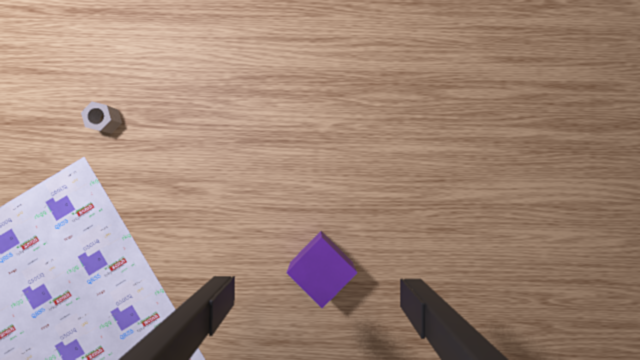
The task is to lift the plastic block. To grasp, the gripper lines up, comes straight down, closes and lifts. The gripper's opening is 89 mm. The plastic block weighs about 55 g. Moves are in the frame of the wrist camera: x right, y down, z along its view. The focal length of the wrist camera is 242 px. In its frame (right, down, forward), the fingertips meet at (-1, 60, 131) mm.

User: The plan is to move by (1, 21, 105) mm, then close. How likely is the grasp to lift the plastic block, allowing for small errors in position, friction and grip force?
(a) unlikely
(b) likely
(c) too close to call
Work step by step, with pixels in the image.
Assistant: Open fingertips: (274, 262) and (365, 263)
Their height above the table: 10 mm
Way in: clear.
The fingers overlap it by 21 mm from their tips.
Width at the pads: 62 mm
Once gripped, the pads press on it head-on.
Weight: about 55 g
Center of mass: (321, 266), 2 mm horizontally from the middle of where it's gripped
The pads can hold that.
Answer: b

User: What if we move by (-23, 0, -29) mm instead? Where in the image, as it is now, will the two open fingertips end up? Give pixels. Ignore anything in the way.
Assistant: (155, 321) and (366, 324)

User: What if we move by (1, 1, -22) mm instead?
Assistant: (220, 314) and (419, 316)
